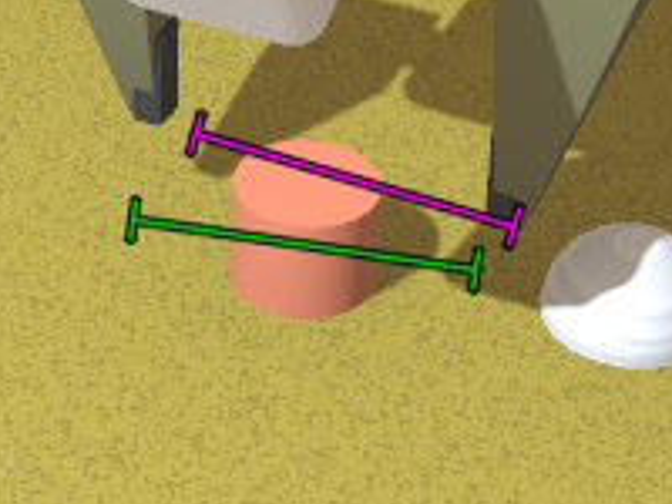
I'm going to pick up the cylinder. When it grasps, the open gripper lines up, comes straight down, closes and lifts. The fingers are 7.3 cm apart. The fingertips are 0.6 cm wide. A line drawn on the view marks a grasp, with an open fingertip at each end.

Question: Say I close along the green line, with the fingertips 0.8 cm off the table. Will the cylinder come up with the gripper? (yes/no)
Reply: yes
